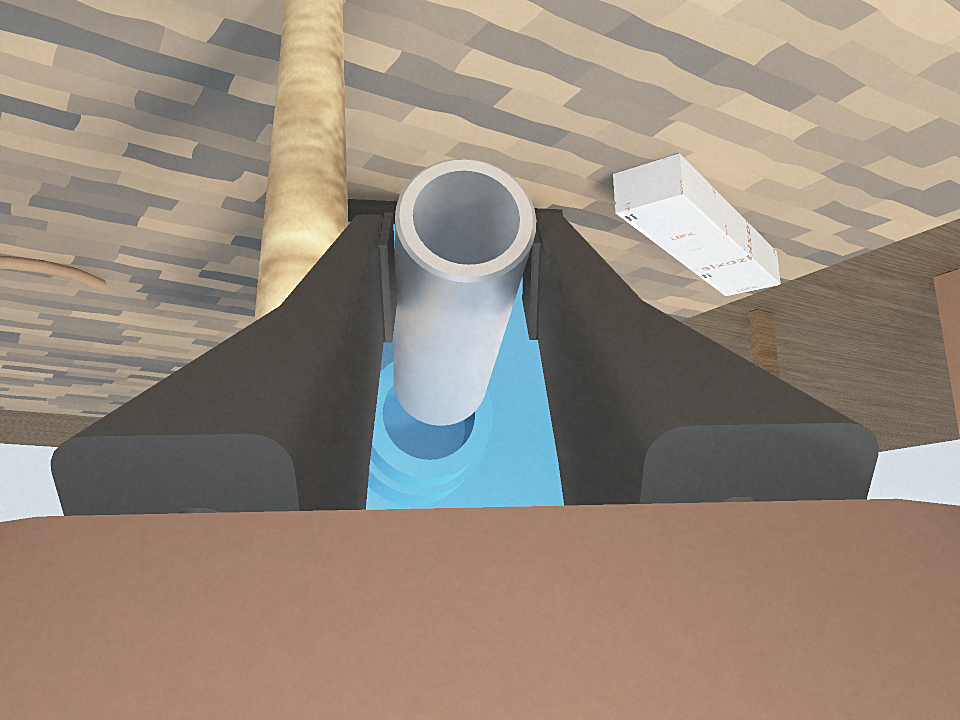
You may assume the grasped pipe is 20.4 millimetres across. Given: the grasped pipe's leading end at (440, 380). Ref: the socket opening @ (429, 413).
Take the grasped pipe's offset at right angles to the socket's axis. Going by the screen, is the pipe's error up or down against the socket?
The error is up on the screen.
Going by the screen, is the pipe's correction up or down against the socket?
The correction is down on the screen.
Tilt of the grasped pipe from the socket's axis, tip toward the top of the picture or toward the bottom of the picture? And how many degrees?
6 degrees down
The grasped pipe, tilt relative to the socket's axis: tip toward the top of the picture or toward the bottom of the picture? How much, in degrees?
6 degrees down
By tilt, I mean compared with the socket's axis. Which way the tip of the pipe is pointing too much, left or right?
It points too much to the right.
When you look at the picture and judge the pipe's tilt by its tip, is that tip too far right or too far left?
The tip is too far right.
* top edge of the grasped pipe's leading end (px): (440, 337)
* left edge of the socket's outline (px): (382, 412)
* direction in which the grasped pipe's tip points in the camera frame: [-0.10, 0.36, 0.93]
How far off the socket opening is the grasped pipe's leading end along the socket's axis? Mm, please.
Unclear when looking along the axis: probably 18 to 41 mm. A side view would help.
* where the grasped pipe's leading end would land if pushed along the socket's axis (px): (429, 403)
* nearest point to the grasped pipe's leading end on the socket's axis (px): (439, 392)
